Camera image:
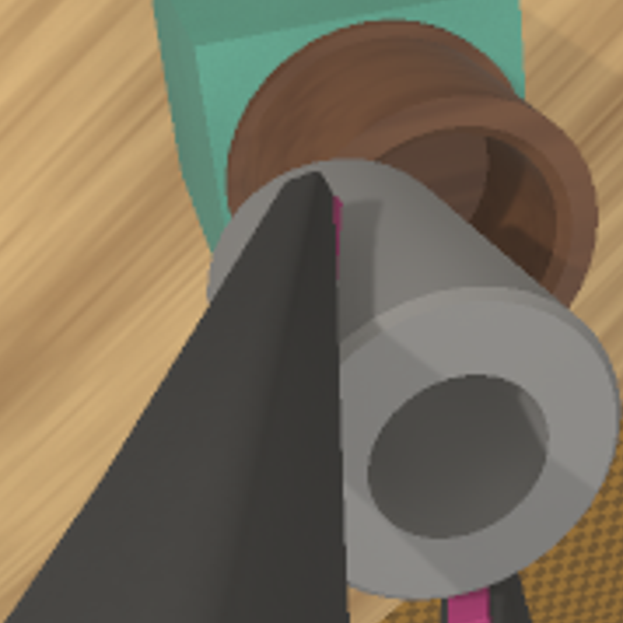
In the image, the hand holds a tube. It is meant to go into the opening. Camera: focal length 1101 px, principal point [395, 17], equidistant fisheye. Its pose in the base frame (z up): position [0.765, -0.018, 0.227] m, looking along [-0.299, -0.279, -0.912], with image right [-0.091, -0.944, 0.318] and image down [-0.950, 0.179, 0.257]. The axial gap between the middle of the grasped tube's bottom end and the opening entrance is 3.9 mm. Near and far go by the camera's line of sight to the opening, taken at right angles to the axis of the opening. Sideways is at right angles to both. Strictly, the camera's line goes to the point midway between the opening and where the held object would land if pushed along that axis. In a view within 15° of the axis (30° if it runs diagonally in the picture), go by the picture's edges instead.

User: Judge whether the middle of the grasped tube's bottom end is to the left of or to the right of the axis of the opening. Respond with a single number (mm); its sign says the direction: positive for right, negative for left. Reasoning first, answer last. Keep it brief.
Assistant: Leading end at [338, 286], opening at [448, 255]
Gap along the axis ≈ 3.9 mm
Pushed straight in, it lands at [330, 272]
Its miss has a component of 106.6 px left
Scale that way ≈ 7.48 px/mm
Offset = 106.6 / 7.48 = 14.3 mm
Answer: -14.3
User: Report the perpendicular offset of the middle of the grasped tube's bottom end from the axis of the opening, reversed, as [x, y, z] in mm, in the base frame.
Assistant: [-1.9, -16.5, 0.0]
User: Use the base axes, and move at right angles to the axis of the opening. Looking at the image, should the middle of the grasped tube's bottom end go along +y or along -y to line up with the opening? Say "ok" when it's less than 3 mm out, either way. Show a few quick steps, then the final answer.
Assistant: Move right ≈ 14.2 mm, along [0.41, -0.91, 0.00]
Move to the far side ≈ 8.5 mm, along [-0.91, -0.41, 0.00]
y: 14.2 × -0.91 + 8.5 × -0.41 = -16.4 mm
Answer: -y
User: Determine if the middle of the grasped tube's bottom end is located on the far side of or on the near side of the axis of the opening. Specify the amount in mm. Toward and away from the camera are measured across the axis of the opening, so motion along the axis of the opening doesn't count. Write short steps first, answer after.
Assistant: Leading end at [338, 286], opening at [448, 255]
Gap along the axis ≈ 3.9 mm
Pushed straight in, it lands at [330, 272]
Its miss has a component of 53.1 px to the near side
Scale that way ≈ 6.22 px/mm
Offset = 53.1 / 6.22 = 8.5 mm
Answer: 8.5 mm to the near side
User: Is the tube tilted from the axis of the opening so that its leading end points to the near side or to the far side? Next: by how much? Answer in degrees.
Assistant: 7° to the far side
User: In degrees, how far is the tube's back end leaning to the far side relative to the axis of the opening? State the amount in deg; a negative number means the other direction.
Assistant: -7
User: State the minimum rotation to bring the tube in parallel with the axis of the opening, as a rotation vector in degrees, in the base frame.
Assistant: [1, -8, 0]
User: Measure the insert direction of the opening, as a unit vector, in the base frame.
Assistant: [0.00, 0.00, -1.00]
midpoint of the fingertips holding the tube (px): [395, 328]
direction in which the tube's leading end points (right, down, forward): [-0.29, -0.13, 0.95]
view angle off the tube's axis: 26°
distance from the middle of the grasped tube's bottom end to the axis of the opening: 16.6 mm
